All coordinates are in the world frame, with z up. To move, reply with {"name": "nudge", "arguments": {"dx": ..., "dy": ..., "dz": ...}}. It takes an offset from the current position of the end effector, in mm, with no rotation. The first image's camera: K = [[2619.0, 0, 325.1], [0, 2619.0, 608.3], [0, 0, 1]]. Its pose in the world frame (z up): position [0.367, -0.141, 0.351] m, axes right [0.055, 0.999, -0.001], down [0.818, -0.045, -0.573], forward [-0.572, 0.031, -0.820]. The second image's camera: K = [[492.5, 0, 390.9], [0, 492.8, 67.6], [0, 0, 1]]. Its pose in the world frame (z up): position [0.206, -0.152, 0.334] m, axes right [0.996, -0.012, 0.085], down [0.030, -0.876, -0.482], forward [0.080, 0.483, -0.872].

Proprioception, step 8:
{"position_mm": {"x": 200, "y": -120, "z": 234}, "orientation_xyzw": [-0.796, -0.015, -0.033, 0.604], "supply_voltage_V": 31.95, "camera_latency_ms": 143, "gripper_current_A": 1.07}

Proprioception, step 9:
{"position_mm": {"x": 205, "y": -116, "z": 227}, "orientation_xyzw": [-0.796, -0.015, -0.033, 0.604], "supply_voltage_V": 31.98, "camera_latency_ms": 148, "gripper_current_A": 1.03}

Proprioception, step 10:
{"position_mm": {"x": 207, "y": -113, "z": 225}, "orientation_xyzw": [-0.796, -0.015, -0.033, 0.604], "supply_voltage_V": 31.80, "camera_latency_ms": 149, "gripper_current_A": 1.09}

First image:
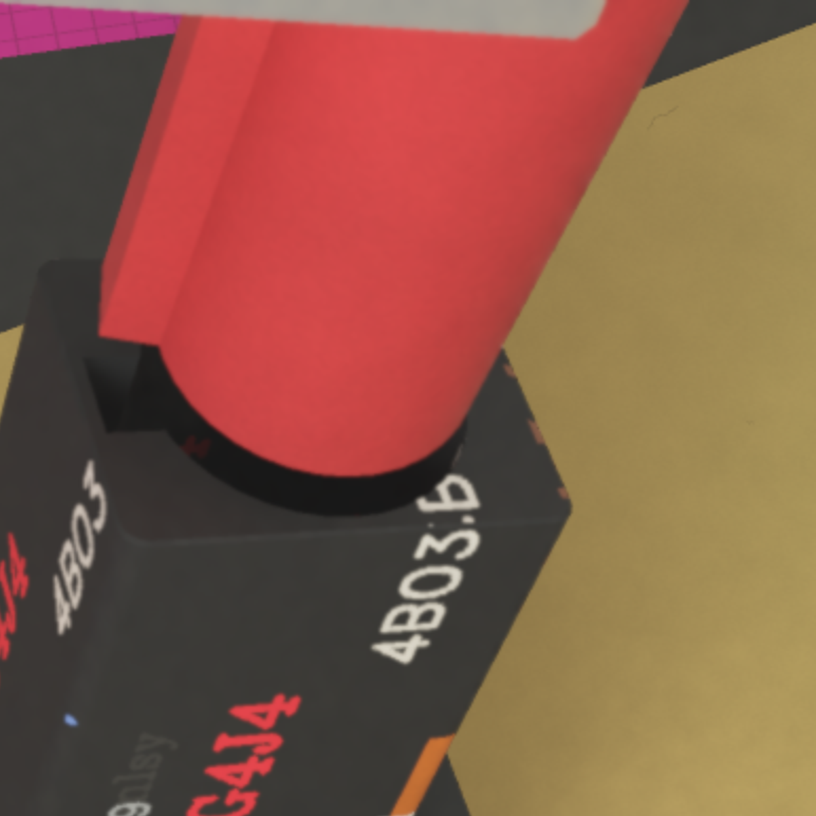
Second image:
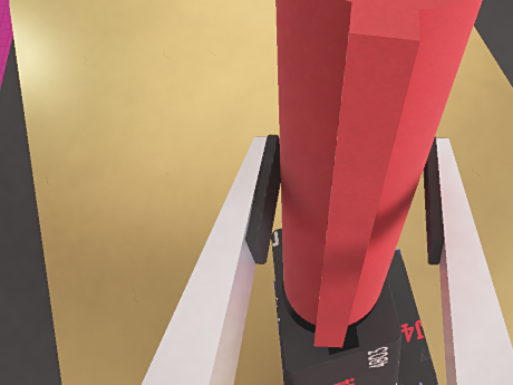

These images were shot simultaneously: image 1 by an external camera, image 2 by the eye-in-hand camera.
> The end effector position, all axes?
{"x": 207, "y": -113, "z": 225}
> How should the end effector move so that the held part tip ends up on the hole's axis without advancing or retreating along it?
{"name": "nudge", "arguments": {"dx": -1, "dy": 1, "dz": 0}}
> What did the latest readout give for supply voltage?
31.80 V
